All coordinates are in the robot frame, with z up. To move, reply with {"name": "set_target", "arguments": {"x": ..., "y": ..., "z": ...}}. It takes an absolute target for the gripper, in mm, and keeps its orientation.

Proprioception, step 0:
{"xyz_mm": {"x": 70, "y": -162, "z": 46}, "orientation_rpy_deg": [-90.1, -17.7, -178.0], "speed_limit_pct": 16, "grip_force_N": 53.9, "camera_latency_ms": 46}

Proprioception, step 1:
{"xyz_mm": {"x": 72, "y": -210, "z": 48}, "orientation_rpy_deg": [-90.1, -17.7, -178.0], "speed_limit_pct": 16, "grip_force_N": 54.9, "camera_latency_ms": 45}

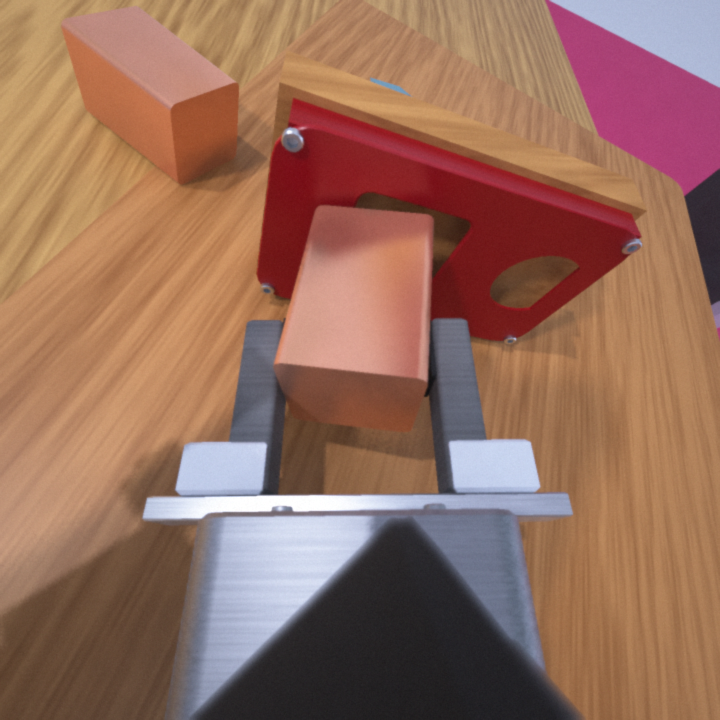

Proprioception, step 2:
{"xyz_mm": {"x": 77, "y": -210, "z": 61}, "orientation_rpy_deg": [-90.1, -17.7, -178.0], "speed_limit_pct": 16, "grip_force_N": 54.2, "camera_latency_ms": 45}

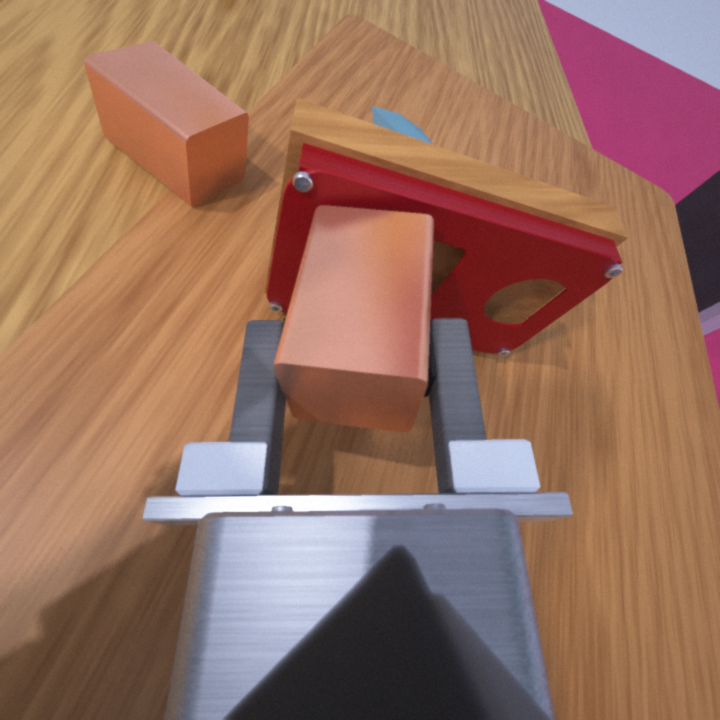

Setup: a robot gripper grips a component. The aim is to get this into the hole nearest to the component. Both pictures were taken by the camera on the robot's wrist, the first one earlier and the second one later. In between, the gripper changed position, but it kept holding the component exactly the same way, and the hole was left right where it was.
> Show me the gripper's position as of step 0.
{"x": 70, "y": -162, "z": 46}
